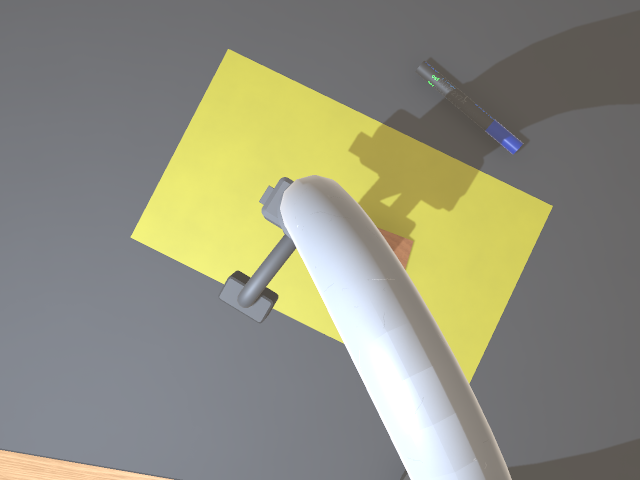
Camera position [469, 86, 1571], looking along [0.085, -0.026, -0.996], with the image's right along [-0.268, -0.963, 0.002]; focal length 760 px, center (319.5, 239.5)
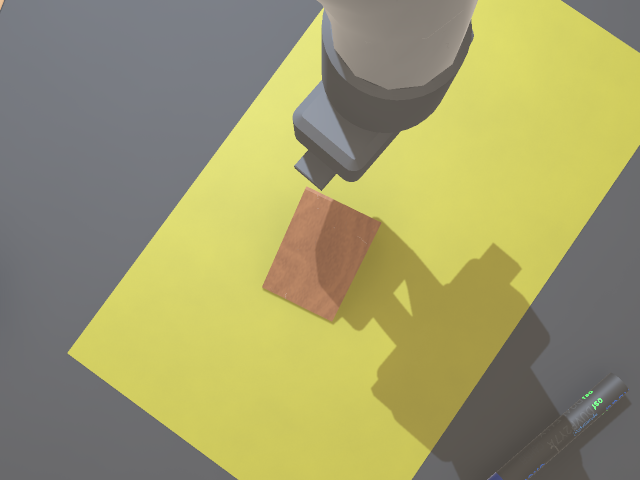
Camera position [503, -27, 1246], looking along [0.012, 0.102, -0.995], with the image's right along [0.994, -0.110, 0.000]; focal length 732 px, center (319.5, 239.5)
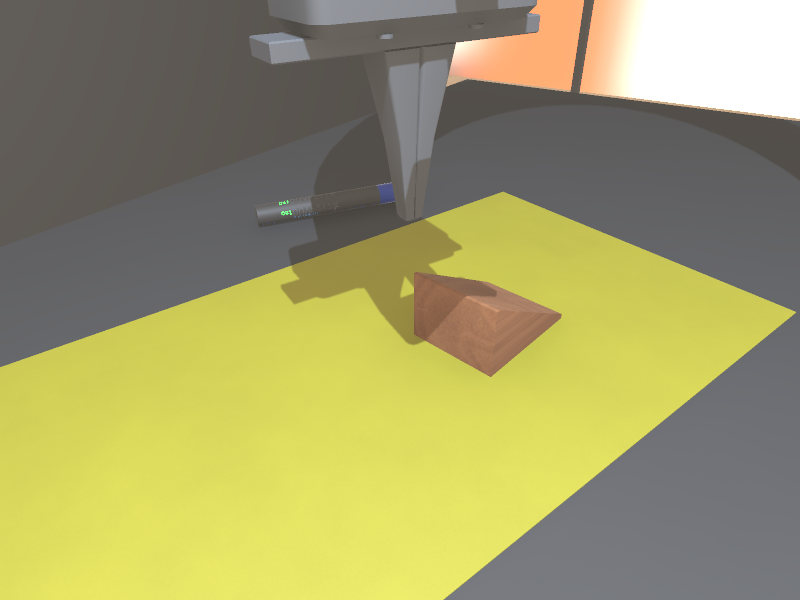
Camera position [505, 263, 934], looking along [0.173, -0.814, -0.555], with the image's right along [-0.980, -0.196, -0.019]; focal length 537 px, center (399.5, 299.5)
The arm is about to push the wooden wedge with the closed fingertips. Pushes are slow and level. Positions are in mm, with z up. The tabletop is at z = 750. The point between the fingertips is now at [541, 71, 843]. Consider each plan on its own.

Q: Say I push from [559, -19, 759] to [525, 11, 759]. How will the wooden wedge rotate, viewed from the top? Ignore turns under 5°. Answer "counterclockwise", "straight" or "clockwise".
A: straight

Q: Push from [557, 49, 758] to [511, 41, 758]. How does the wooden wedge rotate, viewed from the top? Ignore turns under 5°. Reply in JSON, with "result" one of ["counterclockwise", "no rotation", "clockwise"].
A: {"result": "counterclockwise"}
